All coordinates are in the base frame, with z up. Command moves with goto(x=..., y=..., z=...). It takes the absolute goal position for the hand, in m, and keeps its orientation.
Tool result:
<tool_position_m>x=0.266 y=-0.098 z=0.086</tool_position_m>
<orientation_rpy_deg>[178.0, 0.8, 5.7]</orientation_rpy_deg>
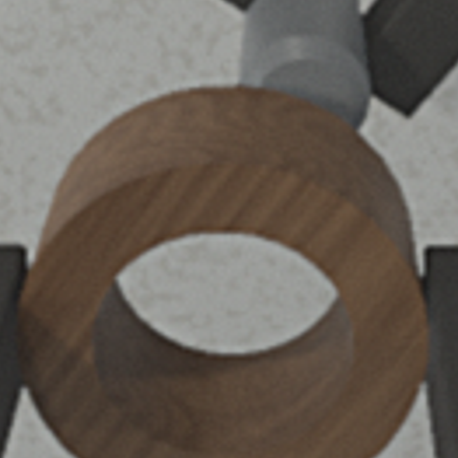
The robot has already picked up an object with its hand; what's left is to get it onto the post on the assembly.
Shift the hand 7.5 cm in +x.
goto(x=0.341, y=-0.098, z=0.086)
